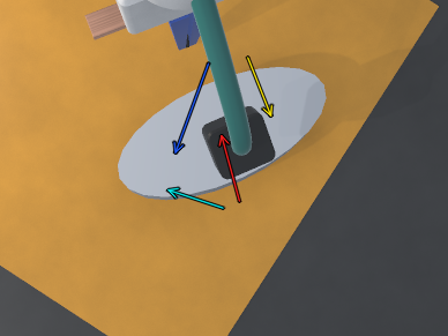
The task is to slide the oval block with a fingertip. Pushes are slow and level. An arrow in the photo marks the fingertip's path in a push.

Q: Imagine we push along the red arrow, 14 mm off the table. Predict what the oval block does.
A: It slides along with almost no turn.
